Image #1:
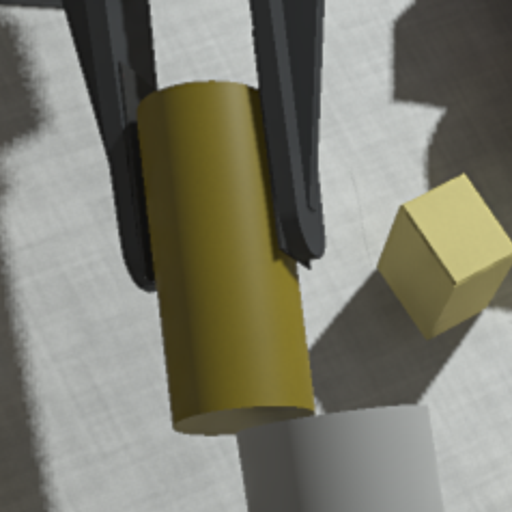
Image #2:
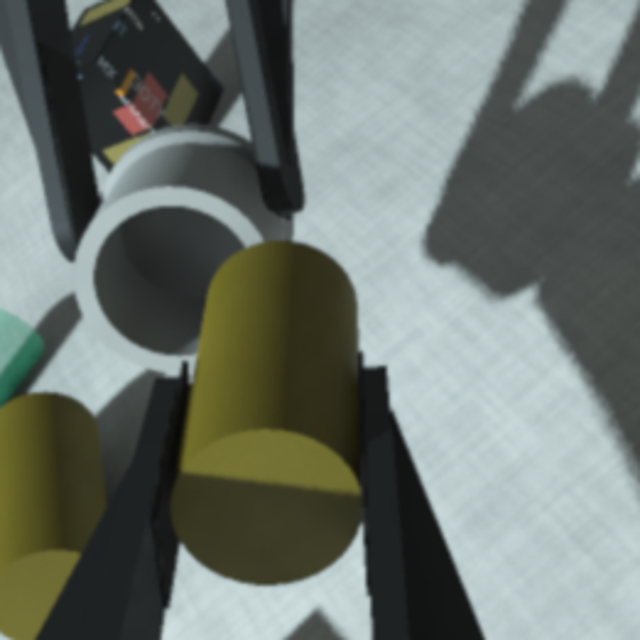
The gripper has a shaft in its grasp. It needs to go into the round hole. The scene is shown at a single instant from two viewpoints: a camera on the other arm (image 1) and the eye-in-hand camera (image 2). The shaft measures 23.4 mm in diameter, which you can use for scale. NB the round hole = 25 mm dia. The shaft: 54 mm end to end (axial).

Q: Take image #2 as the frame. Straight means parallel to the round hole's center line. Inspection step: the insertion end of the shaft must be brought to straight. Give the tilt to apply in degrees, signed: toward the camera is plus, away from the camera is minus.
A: -6°

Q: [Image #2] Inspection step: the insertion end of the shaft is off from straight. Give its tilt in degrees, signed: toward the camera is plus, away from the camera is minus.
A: 6°

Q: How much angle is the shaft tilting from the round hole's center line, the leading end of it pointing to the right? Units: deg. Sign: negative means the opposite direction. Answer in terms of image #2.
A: -3
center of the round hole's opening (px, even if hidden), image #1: (333, 420)
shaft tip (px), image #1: (245, 421)
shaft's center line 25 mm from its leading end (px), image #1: (227, 275)
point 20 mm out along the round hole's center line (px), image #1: (313, 296)
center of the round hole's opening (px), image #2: (175, 282)
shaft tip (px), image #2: (282, 308)
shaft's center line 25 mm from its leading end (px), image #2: (276, 390)
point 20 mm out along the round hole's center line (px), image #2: (157, 330)
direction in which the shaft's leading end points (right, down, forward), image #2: [-0.09, -0.46, 0.88]
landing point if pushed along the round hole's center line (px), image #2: (283, 302)
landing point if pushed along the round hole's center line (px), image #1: (247, 436)

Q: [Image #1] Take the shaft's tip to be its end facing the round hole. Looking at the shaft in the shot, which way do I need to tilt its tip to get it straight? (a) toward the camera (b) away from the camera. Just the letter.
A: b

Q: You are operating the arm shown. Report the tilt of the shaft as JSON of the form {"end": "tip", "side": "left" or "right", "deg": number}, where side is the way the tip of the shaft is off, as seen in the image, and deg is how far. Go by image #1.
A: {"end": "tip", "side": "left", "deg": 2}

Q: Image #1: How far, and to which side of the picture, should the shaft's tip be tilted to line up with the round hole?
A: 2° to the right
